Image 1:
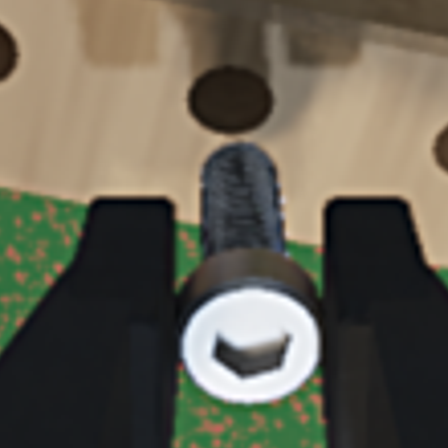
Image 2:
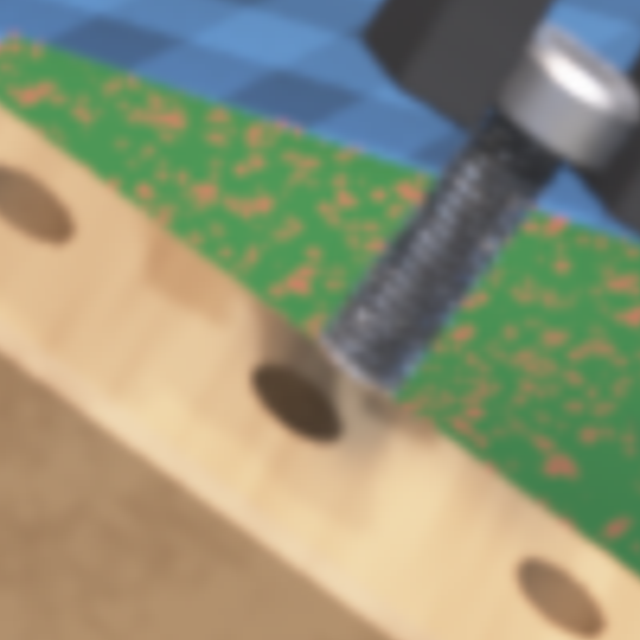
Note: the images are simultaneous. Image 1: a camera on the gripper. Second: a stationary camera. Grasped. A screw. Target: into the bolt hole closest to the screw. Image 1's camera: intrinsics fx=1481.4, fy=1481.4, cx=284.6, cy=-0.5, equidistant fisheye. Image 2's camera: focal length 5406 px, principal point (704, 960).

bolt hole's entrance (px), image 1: (230, 101)
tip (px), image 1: (238, 174)
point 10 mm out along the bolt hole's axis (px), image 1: (229, 164)
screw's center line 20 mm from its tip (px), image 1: (246, 281)
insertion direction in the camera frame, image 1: [-0.02, -0.55, 0.83]
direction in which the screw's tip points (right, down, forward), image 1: [-0.06, -0.36, 0.93]
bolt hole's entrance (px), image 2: (296, 403)
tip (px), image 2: (356, 365)
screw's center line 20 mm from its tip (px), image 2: (505, 165)
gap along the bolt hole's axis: 7.6 mm
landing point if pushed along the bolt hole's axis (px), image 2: (304, 432)
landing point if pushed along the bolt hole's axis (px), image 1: (239, 127)
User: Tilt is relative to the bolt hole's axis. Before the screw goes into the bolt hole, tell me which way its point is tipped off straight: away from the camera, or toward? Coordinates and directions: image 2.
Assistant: Toward
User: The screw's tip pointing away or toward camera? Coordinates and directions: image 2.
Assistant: toward
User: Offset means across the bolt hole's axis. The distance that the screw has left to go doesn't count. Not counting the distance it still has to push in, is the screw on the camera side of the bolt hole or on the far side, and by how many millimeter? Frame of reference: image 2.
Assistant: On the camera side, 2.9 mm.
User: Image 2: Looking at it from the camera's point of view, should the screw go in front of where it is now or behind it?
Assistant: behind
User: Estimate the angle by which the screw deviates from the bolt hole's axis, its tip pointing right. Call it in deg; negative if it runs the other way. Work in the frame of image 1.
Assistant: -2
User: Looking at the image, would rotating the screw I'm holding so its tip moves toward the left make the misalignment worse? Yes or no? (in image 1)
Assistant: Yes
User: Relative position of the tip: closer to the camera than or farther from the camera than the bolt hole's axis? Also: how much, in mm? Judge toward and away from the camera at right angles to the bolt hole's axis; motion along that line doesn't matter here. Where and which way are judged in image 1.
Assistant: 3.3 mm farther
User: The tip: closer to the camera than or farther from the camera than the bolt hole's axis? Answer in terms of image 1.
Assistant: farther
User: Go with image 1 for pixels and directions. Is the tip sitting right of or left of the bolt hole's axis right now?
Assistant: right
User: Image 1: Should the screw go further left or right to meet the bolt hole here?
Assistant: left
